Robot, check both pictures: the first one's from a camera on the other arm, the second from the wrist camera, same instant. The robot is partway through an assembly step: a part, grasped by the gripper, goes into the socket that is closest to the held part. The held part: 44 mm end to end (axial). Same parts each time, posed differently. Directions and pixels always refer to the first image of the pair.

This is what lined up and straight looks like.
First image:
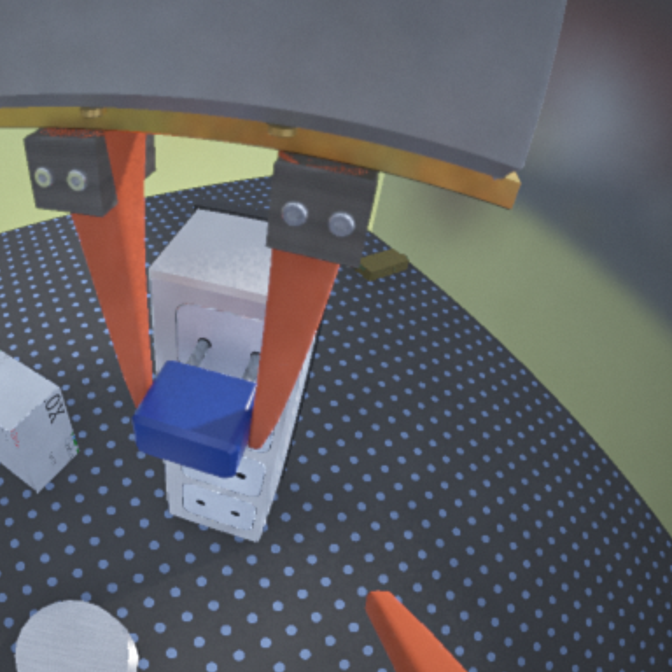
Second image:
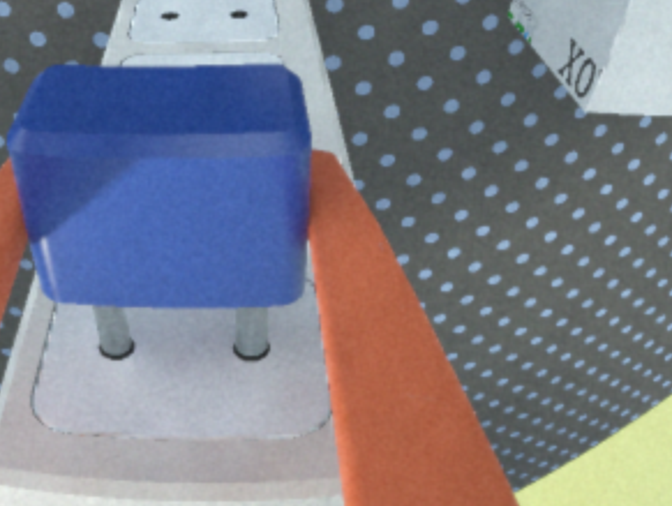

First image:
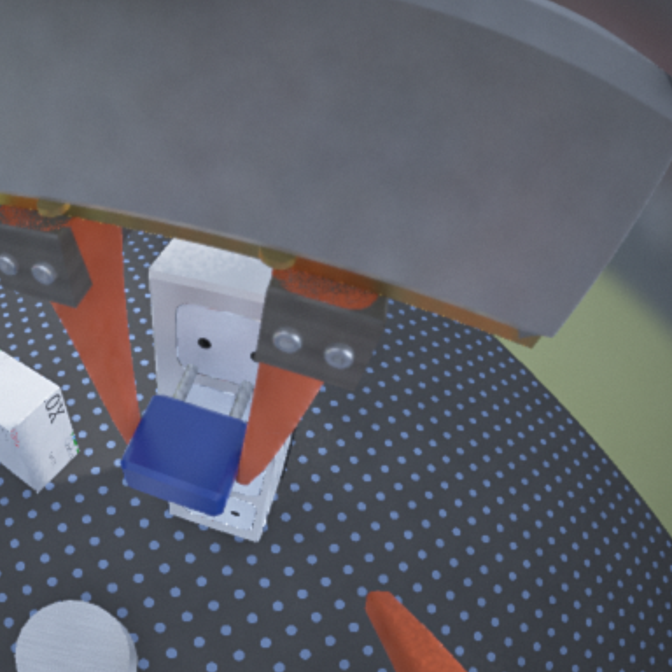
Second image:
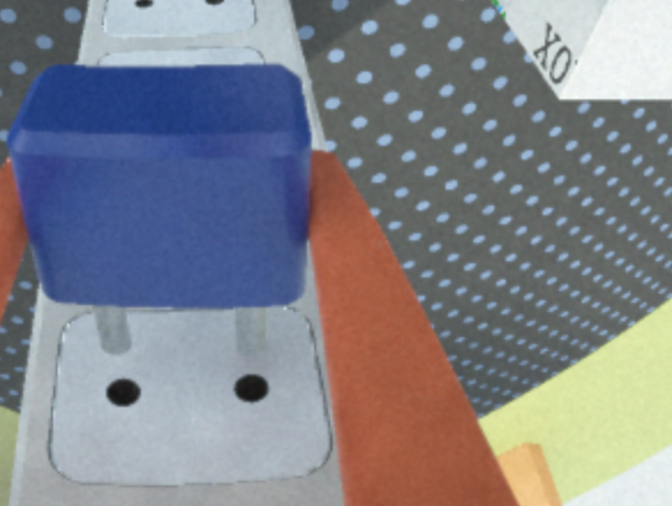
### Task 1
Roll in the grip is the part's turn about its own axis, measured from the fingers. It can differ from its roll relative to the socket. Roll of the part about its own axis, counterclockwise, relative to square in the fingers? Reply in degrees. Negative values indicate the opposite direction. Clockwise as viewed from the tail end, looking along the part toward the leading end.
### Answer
0
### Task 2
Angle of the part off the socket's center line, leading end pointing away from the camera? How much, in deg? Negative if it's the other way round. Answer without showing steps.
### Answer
-8
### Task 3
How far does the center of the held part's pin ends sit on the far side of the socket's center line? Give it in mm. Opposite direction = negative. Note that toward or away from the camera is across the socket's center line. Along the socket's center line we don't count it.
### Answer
2
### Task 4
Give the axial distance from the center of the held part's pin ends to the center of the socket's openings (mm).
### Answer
10 mm

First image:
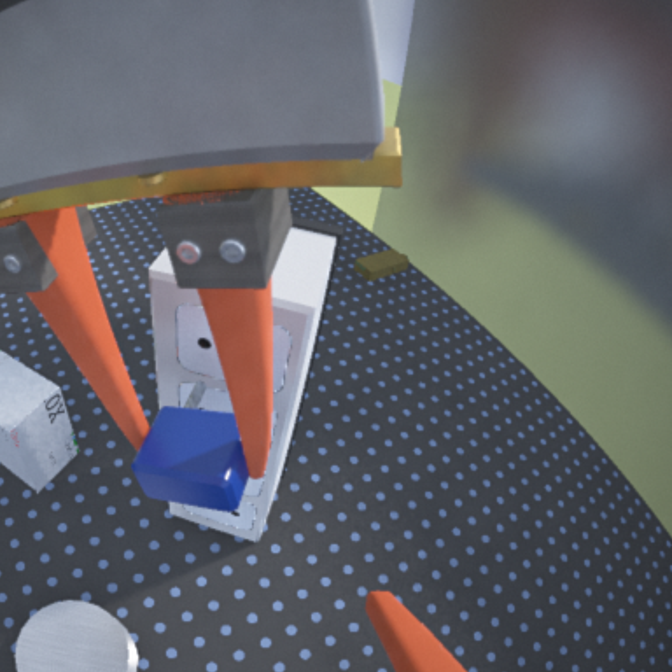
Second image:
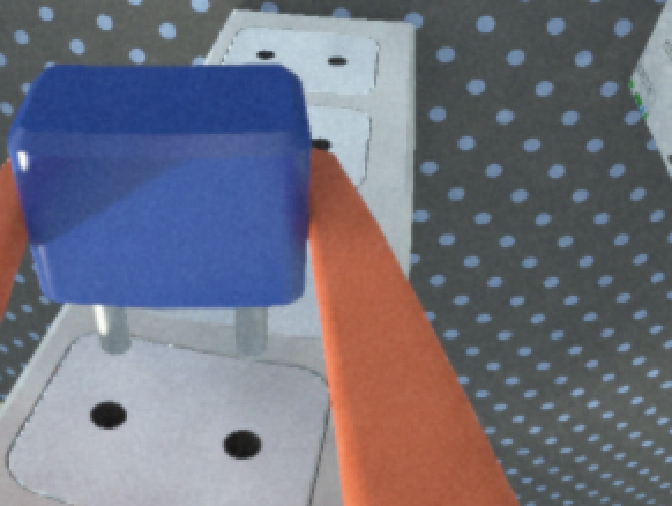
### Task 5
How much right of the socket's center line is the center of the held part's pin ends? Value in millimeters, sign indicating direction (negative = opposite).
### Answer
4
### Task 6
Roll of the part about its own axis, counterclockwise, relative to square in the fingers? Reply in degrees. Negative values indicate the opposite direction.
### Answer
0
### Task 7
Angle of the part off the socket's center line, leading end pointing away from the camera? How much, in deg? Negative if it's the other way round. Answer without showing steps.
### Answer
0
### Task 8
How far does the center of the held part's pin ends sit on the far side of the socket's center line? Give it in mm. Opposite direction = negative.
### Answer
10
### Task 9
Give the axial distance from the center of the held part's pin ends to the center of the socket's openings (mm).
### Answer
7 mm
